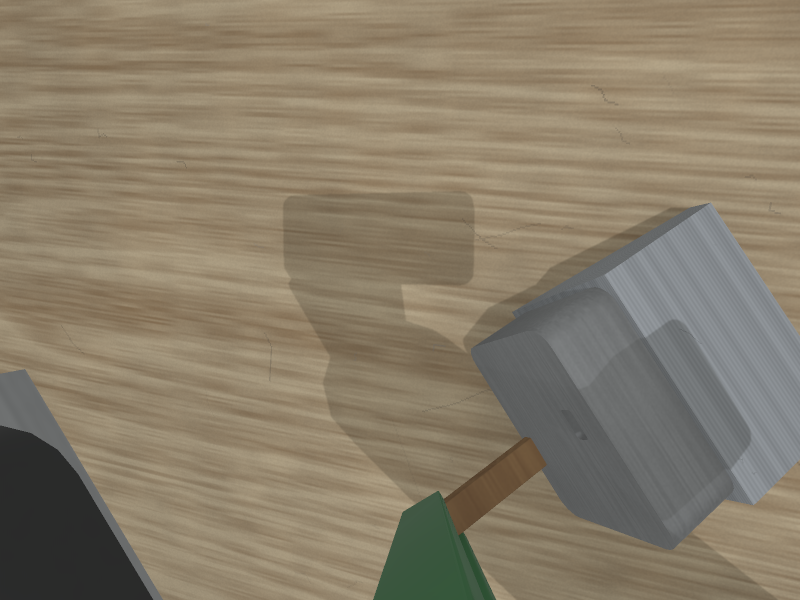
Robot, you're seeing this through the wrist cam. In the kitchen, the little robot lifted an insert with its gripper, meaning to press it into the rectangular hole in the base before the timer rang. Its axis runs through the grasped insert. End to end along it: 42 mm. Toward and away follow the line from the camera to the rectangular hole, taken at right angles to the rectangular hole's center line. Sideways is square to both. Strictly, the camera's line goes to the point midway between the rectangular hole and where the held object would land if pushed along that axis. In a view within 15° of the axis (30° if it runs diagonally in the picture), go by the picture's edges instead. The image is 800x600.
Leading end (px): x=535, y=450
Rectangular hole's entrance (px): x=574, y=424
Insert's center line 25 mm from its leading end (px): x=460, y=509
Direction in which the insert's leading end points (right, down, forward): [0.82, -0.49, 0.30]
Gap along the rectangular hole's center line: 13.6 mm
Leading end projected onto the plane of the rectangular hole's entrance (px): x=573, y=421
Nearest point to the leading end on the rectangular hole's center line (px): x=536, y=454
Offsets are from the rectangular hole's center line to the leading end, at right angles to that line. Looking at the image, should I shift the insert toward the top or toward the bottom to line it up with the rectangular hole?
Shift it toward the bottom of the image.
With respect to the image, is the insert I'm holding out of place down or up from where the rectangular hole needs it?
up
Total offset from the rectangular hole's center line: 1.1 mm
